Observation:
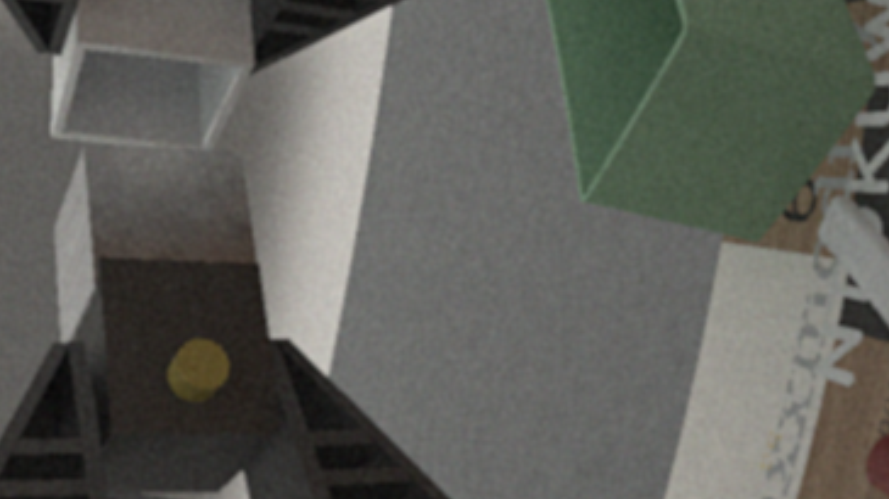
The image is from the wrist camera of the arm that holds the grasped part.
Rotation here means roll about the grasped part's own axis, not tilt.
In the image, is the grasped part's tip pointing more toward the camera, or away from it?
away
